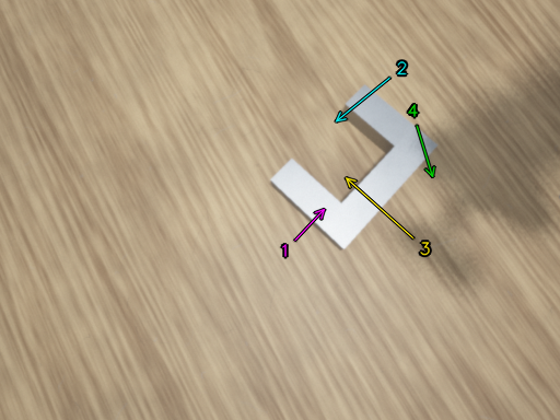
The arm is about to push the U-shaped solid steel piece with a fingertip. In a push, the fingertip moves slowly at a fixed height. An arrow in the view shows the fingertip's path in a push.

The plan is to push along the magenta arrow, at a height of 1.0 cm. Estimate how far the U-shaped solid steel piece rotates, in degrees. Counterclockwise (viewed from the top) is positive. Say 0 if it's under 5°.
0
